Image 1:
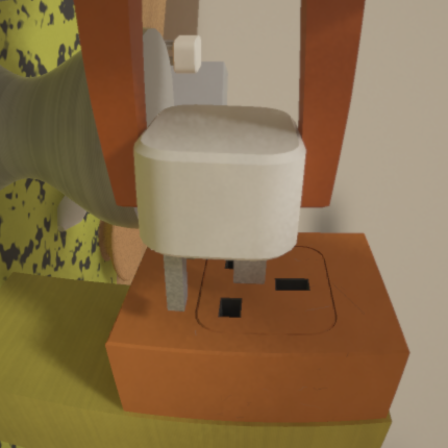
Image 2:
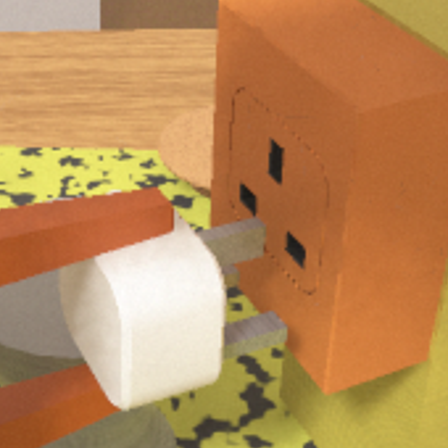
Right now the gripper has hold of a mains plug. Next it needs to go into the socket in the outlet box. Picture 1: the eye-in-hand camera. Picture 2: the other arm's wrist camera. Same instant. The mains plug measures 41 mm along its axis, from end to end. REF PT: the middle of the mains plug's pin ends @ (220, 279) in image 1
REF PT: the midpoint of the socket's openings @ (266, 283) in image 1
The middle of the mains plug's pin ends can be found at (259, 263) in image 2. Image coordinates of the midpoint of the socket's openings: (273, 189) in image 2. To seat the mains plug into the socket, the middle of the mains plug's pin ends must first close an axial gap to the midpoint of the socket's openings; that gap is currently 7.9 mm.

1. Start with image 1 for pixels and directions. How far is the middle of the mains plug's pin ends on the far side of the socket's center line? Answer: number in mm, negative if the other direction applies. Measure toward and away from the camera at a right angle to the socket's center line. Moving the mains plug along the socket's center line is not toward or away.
-8.6
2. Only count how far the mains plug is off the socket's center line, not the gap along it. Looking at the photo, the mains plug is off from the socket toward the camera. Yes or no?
Yes
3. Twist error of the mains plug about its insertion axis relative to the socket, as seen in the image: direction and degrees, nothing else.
counterclockwise 2°
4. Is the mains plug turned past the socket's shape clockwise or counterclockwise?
counterclockwise
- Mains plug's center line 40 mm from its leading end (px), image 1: (222, 130)
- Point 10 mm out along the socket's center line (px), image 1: (267, 255)
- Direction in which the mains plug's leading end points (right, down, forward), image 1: [-0.04, 0.93, 0.37]
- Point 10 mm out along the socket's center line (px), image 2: (234, 199)
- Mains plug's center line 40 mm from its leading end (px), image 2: (93, 307)
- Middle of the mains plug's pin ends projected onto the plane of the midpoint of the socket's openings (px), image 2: (289, 254)
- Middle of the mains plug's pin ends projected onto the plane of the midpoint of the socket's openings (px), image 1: (220, 302)
